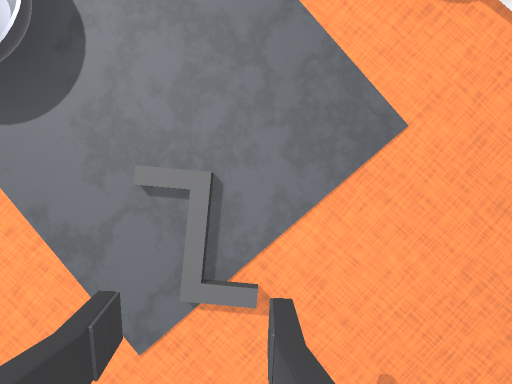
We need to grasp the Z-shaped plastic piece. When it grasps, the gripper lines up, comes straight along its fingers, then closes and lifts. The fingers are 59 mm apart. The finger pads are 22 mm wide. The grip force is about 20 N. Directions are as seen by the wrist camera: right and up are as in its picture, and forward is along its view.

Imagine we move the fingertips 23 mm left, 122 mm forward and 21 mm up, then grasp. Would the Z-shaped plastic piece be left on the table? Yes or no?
No

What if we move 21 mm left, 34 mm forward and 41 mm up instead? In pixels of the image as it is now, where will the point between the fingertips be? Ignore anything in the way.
(166, 212)

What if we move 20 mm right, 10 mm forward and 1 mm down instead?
(244, 313)
